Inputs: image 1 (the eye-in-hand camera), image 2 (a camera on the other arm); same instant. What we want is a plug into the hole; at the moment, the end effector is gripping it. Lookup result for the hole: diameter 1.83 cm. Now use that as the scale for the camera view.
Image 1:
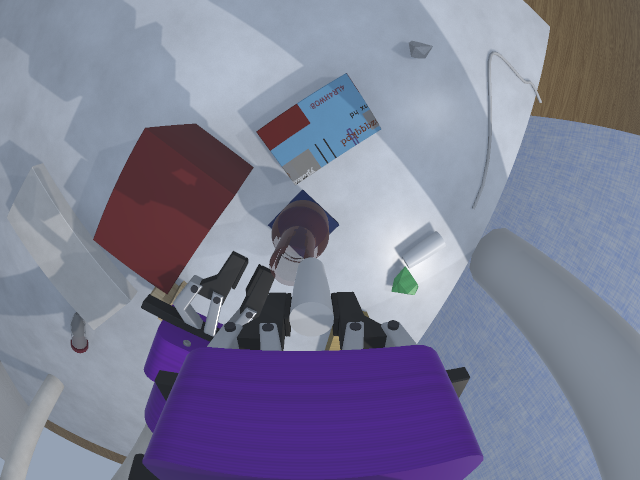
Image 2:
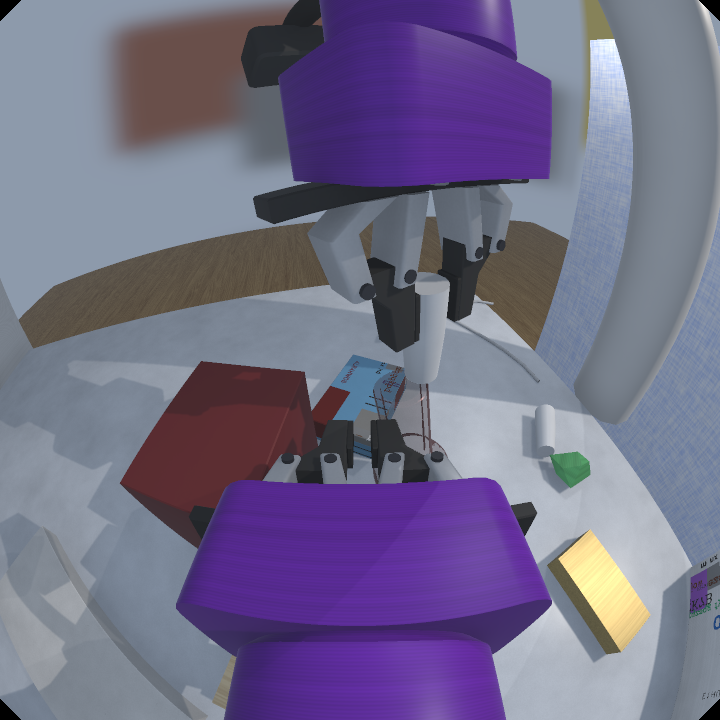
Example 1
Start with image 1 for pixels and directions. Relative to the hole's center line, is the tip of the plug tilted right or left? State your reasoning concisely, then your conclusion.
Tip at (311, 269)
30 mm back along its center line: (311, 300)
If it were straight, that would be at (308, 294)
The difference has a component of 4.5 px right
At about 2.17 px/mm, that's 4.5 / 2.17 = 2.1 mm
Its rear end leans asin(2.1 / 30) = 4° that way, so its tip points left
Answer: Left
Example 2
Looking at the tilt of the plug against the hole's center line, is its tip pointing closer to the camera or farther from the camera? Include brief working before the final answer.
If it were straight, the plug would be seen about 23° from end-on
It's seen about 29° from end-on
Its rear end leans 29 - 23 = 6° farther from the camera, so its tip points closer to the camera
Answer: Closer
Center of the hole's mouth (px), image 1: (290, 266)
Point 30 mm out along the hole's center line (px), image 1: (283, 291)
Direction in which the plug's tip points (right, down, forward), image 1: [0.00, -0.38, 0.92]
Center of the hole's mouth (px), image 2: (400, 387)
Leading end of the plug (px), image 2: (421, 372)
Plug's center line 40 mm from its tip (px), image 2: (423, 293)
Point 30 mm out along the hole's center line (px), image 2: (391, 329)
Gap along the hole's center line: 1.9 mm
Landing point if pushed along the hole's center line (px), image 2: (421, 375)
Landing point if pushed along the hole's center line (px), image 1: (311, 268)
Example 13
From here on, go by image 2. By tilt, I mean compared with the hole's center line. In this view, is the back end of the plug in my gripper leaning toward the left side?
No
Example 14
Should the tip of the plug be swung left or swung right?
It should be swung right.
